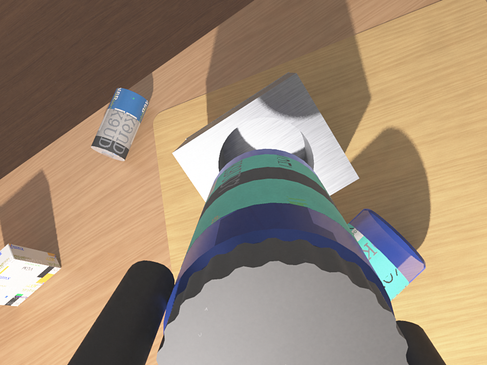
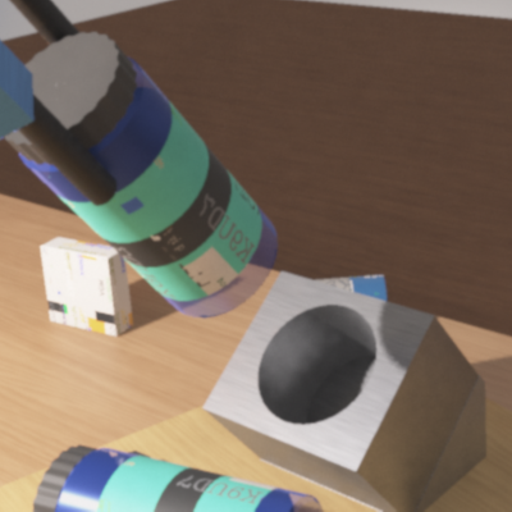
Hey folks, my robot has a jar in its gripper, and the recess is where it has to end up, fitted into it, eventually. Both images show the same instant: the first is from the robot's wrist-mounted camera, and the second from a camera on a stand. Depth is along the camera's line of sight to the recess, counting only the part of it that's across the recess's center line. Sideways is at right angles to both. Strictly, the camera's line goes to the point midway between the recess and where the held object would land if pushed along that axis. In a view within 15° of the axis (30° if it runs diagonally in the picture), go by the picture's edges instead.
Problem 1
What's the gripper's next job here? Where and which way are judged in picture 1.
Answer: It's lined up and straight, so push it straight in.
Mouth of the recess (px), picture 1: (265, 165)
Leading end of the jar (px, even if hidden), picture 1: (266, 205)
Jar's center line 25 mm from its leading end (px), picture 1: (268, 223)
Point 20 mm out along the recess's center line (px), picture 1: (266, 172)
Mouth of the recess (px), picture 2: (316, 362)
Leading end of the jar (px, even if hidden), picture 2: (223, 264)
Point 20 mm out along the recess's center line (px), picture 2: (297, 342)
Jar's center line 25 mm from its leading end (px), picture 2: (193, 232)
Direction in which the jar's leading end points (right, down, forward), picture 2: [0.43, 0.60, 0.68]
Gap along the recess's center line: 87.7 mm
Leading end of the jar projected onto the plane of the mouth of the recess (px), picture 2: (313, 360)
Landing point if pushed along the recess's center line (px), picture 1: (263, 166)
